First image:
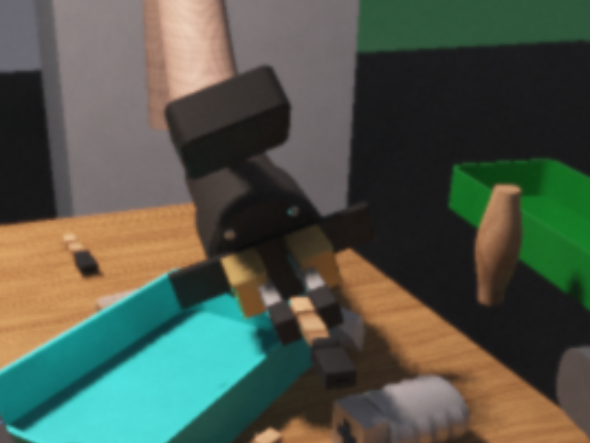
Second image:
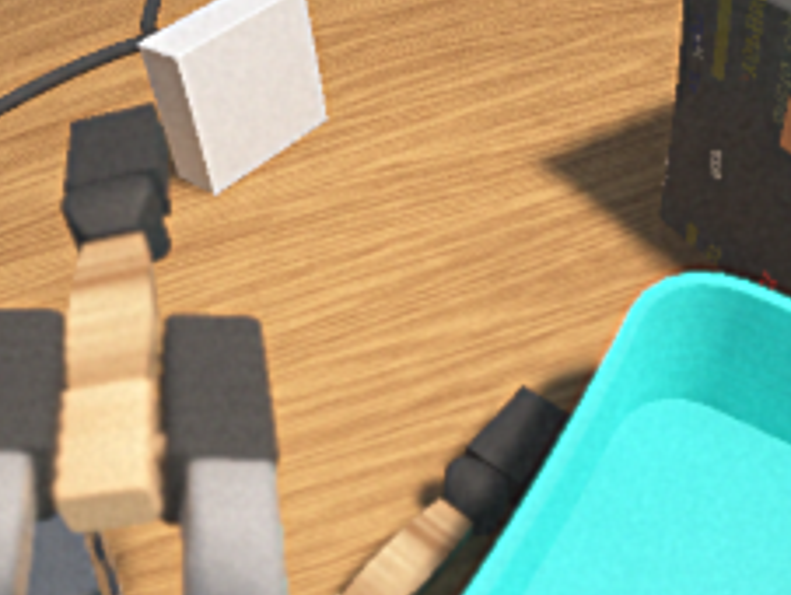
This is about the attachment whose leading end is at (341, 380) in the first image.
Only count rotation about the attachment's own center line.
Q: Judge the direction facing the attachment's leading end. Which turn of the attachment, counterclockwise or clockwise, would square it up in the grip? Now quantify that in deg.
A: Counterclockwise, 17°
